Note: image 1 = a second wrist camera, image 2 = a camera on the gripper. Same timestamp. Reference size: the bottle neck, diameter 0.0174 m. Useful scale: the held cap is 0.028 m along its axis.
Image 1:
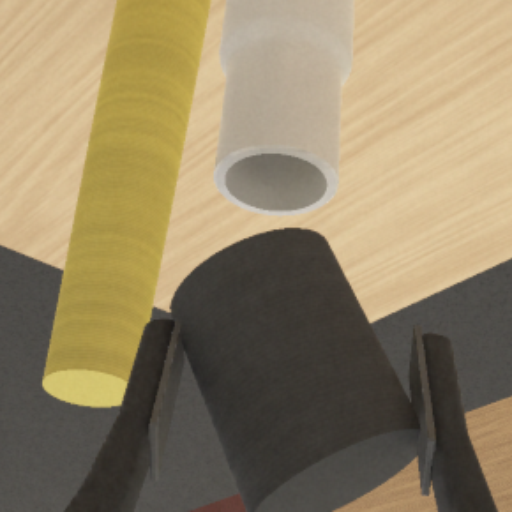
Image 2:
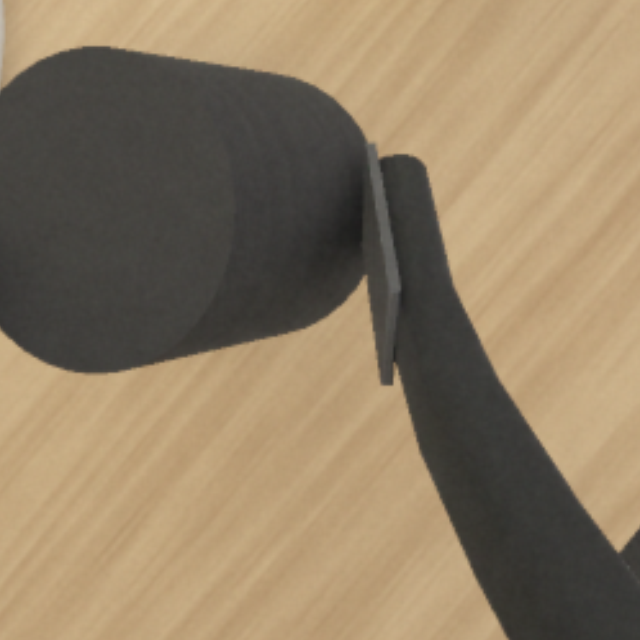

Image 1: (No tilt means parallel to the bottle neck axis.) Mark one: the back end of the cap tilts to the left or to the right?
right
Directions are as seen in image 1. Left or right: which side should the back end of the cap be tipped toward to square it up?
Left
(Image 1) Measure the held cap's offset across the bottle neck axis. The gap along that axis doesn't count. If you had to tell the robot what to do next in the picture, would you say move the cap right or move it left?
I'd say move it right.
